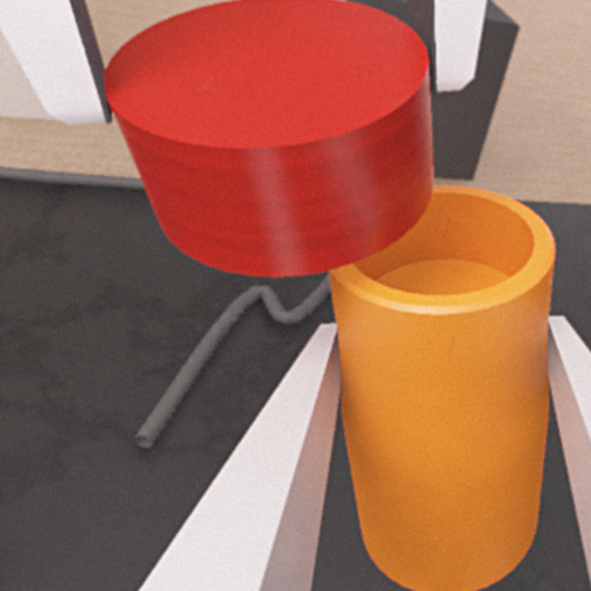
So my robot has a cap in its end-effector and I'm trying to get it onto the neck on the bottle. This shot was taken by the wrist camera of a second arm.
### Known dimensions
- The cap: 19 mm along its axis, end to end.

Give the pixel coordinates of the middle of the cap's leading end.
(300, 185)
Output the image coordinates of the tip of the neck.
(441, 238)
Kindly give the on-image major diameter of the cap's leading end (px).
277 px
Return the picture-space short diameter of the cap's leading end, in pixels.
160 px
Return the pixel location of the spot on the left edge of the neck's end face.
(330, 247)
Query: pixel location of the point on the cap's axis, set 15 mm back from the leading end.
(280, 91)
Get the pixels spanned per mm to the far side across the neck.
3.6
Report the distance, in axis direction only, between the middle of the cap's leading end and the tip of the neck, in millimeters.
8 mm
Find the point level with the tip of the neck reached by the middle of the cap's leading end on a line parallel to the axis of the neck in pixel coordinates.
(308, 233)
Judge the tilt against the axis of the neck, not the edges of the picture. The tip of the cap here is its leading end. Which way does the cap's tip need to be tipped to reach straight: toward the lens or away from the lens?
Toward the lens, by 8°.
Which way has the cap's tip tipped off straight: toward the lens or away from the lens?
Away from the lens, by 8°.
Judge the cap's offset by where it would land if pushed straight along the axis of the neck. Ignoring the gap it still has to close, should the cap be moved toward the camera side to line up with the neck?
Yes
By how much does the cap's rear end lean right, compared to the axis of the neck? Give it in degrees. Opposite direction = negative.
-1
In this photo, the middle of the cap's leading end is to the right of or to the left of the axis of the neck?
Left
